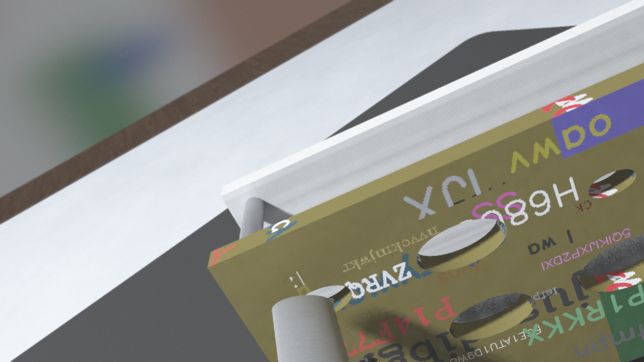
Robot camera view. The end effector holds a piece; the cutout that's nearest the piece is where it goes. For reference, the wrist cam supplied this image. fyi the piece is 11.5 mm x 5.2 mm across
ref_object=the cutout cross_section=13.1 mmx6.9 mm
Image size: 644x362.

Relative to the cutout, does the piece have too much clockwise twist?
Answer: Yes.
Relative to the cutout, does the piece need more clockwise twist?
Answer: No.
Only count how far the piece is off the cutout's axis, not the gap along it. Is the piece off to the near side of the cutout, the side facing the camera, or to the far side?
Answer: near
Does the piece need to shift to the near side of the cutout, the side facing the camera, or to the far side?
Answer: far
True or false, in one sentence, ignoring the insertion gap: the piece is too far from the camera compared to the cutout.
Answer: False, it is not too far from the camera.
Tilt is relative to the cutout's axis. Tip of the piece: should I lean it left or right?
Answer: Right.
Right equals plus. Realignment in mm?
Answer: 3.7 mm
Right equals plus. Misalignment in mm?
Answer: -3.7 mm
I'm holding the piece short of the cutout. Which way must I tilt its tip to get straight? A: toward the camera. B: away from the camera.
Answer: A
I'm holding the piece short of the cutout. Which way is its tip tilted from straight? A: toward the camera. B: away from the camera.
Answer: B
